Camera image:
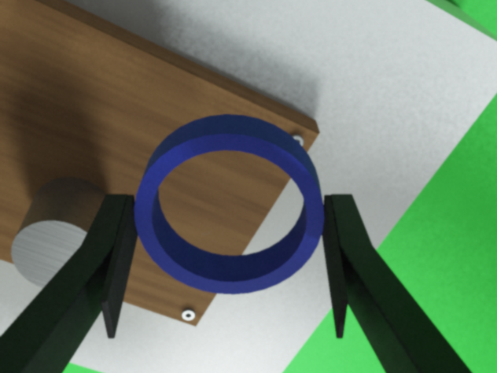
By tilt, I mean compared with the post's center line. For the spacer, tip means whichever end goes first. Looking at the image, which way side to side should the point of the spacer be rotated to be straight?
Left

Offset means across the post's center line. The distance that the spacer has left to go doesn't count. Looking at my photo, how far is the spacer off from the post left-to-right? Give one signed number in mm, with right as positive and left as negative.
+42.4 mm

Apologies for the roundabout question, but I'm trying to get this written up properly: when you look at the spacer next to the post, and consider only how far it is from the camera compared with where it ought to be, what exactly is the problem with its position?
It's too close to the camera

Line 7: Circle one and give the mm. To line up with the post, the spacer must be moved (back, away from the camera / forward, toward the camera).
Back, away from the camera, 35.7 mm
